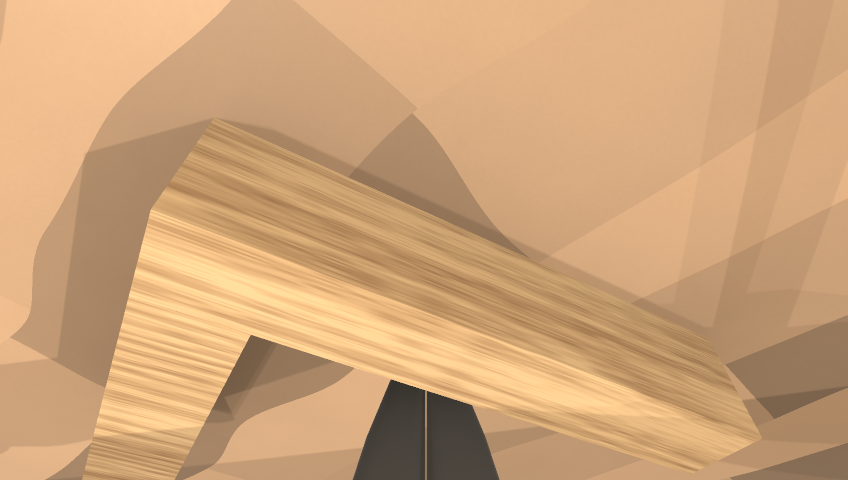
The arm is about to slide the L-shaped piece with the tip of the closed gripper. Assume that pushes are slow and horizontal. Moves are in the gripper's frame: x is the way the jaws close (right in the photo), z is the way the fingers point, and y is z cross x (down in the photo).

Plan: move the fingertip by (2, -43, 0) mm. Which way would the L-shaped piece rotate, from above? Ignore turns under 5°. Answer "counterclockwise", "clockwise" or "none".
counterclockwise
